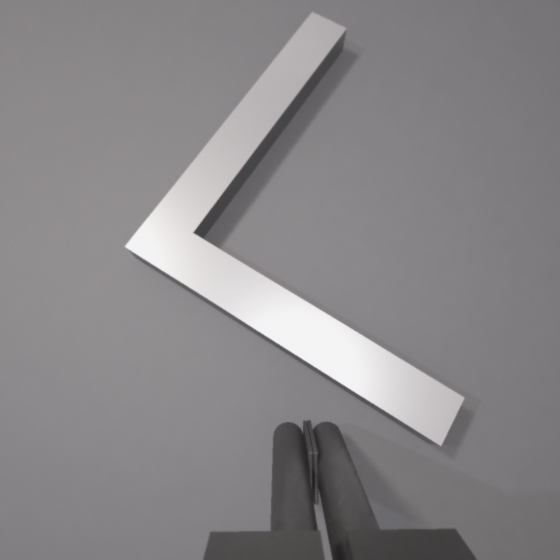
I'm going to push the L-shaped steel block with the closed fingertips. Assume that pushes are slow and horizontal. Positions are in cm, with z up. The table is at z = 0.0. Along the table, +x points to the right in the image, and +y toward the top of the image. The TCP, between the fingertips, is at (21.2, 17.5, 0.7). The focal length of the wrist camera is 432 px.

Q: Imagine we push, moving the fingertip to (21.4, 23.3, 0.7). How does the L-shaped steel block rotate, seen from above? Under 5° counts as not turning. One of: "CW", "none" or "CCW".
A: CCW

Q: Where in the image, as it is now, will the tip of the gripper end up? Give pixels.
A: (309, 288)

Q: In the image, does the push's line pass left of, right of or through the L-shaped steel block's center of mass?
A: Right of it
